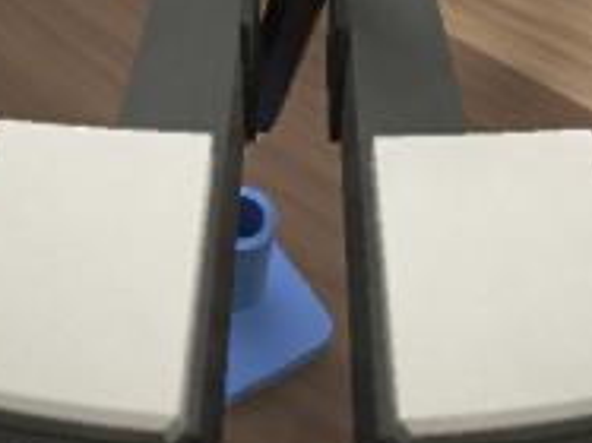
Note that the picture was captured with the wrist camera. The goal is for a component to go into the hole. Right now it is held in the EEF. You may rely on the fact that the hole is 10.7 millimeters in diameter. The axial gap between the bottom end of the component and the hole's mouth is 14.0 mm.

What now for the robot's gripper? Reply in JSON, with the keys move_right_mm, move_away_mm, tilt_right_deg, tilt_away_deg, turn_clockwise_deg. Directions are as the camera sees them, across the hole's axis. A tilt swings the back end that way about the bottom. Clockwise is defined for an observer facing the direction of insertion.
{"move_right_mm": 0.1, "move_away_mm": -8.4, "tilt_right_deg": -5, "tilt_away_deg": 10, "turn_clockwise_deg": 0}
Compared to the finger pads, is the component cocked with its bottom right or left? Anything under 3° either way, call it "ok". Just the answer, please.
left
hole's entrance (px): [240, 217]
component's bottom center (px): [245, 151]
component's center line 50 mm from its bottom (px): [287, 28]
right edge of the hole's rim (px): [265, 219]
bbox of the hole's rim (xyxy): [215, 196, 265, 239]
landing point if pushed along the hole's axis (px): [242, 184]
